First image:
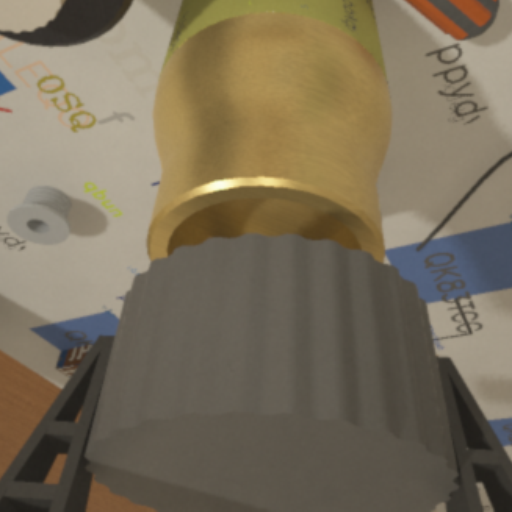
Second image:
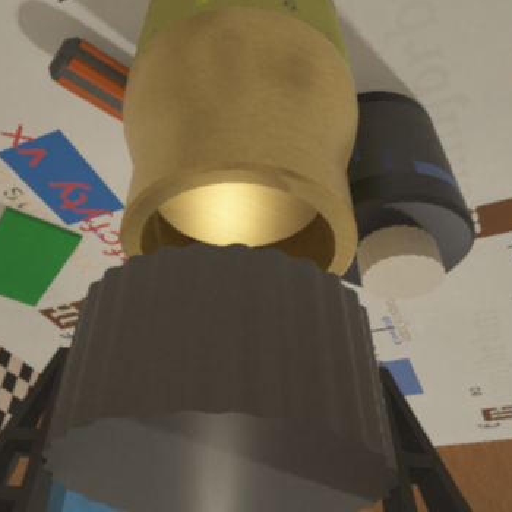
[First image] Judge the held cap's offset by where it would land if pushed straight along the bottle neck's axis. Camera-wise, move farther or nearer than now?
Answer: Farther
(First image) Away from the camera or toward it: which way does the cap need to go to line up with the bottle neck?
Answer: away
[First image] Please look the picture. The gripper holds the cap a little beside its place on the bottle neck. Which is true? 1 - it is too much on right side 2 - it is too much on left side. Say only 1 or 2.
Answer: 1
